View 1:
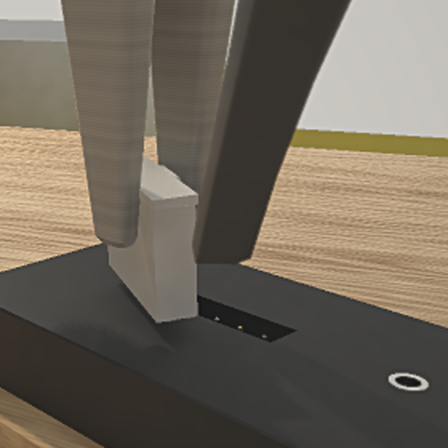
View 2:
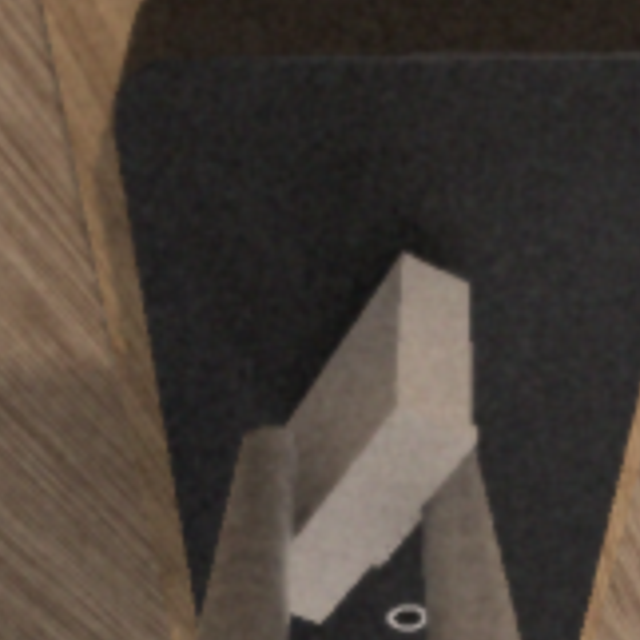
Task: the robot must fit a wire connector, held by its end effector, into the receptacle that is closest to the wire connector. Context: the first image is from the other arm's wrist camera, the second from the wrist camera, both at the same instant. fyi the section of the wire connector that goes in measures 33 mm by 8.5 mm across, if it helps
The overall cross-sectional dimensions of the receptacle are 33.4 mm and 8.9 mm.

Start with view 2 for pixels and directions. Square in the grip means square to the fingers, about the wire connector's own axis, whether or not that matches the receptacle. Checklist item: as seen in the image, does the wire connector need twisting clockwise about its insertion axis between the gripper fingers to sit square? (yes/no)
No

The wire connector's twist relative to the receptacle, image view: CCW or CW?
CW

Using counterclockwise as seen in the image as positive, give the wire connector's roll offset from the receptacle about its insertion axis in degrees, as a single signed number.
-28

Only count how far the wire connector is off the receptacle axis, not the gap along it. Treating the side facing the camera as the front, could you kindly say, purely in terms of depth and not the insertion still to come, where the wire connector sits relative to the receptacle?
In front of it

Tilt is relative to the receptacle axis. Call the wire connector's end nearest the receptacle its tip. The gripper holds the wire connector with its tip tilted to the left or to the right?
The tip is tilted to the right.

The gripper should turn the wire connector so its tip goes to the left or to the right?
So the tip goes to the left.

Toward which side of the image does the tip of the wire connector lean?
Right

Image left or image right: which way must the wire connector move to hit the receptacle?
Image right
